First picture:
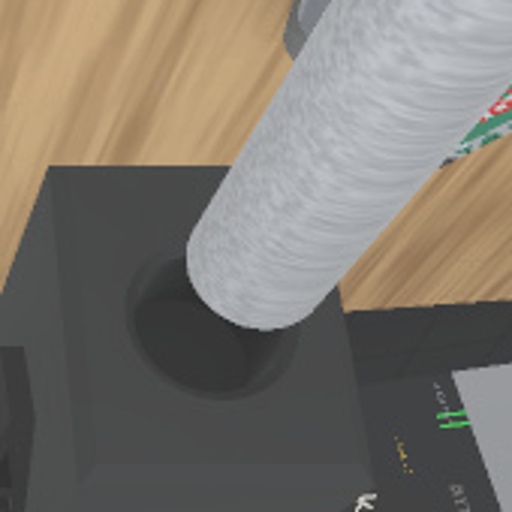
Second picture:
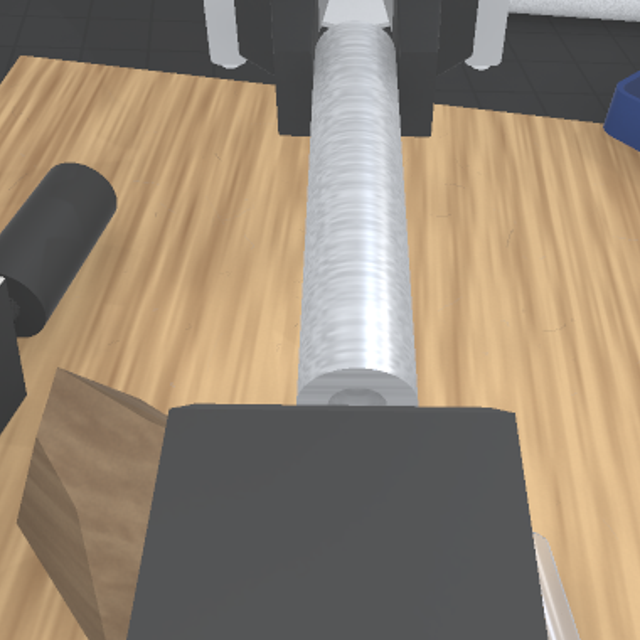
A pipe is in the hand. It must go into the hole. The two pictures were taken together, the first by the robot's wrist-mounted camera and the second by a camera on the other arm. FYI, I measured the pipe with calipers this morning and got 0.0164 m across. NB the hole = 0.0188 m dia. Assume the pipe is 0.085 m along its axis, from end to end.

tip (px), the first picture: (256, 264)
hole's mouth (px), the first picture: (211, 317)
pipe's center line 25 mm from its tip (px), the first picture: (329, 164)
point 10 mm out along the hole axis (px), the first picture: (234, 286)
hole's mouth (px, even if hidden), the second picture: (344, 496)
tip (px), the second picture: (357, 405)
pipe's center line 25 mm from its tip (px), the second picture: (356, 270)
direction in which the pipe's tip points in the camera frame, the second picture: [-0.01, 0.69, -0.73]
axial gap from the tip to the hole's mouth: 14.1 mm
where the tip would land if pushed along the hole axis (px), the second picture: (356, 500)
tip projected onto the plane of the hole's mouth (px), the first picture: (222, 310)
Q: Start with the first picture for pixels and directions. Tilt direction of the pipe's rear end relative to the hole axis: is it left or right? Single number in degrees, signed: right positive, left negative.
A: -1
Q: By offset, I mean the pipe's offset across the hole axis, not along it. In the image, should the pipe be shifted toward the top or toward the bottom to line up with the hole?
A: Toward the bottom
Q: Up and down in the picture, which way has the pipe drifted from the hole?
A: Up
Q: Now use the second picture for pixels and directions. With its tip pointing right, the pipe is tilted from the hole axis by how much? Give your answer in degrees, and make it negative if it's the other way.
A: 1
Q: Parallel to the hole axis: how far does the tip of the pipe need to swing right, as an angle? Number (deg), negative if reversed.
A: -1
